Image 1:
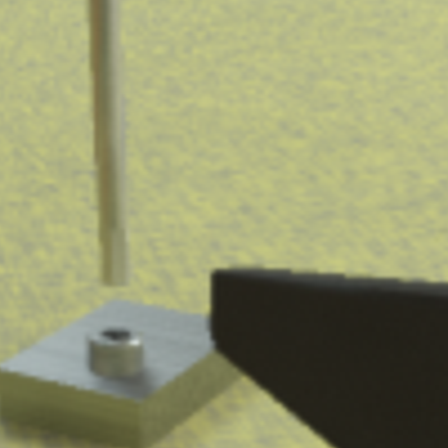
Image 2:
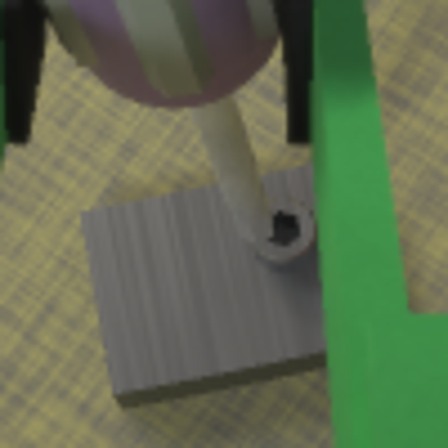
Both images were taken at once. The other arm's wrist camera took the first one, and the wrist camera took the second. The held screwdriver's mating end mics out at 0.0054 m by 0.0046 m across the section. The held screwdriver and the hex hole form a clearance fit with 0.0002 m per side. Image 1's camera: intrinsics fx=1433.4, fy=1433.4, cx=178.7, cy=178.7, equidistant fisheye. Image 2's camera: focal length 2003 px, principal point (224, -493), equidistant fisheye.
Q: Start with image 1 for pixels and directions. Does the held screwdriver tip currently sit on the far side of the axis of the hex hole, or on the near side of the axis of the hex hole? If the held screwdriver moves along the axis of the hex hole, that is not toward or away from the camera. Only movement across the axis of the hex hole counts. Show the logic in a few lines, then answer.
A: Image 1: tip at (116, 283), hex hole at (115, 334)
Image 2: tip at (257, 227), hex hole at (282, 228)
Let g be the gap along the axis, d the offset away from image 1's camera, and s the offset to the right in image 1
s ≈ 0.4 mm
In image 1 it looks 8.6 mm out along the axis: 0.93 g + 0.37 d = 8.6
In image 2 it looks -3.4 mm across the axis (right is positive): -0.83 d - 0.56 s = -3.4
Solving: g = 7.7 mm, d = 3.8 mm
Final answer: far side
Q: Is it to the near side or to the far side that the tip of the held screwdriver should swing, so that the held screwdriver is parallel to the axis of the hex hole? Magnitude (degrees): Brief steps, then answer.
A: If it were straight, the held screwdriver would be seen about 70° from end-on
It's seen about 74° from end-on
Its rear end leans 74 - 70 = 4° to the far side, so its tip points to the near side
Final answer: far side, 4 degrees
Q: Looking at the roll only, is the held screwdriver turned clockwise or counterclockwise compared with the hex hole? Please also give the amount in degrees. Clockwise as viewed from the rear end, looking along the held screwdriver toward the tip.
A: Unclear from this view: somewhere between 35 degrees clockwise and 5 degrees clockwise. A closer look or another angle would help.
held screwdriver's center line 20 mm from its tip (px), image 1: (111, 168)
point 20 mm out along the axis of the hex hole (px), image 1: (112, 220)
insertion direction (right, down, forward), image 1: [0.01, 0.96, 0.27]
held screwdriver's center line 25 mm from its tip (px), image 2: (239, 177)
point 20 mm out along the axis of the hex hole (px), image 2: (274, 182)
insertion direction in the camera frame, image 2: [0.08, 0.63, 0.77]
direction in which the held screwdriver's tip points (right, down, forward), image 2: [0.11, 0.58, 0.81]
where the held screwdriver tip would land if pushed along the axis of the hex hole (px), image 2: (261, 244)
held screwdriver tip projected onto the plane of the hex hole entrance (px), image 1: (117, 326)
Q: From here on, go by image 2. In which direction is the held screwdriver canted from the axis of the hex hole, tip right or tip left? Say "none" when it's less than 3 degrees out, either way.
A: none
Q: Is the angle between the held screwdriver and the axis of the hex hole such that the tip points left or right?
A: right
